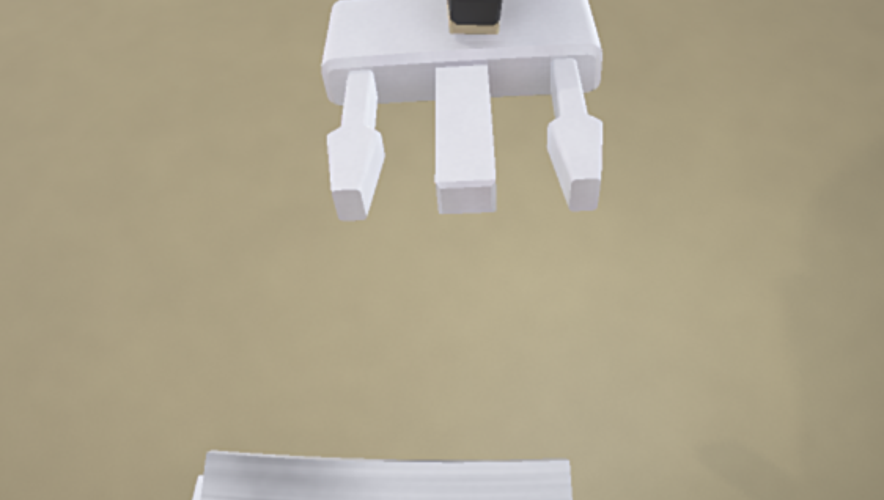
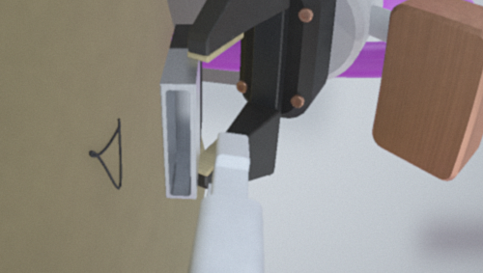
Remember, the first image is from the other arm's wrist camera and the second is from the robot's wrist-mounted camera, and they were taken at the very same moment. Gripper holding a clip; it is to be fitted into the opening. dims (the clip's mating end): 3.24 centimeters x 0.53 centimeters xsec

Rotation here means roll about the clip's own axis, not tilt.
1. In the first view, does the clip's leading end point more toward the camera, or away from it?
toward
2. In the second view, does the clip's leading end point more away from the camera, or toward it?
away
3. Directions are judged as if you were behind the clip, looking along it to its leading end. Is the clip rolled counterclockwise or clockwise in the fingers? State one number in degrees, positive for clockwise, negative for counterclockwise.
7
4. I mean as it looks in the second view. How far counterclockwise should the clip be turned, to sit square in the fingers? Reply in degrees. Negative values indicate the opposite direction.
7
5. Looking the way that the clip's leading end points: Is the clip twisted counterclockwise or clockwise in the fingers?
clockwise
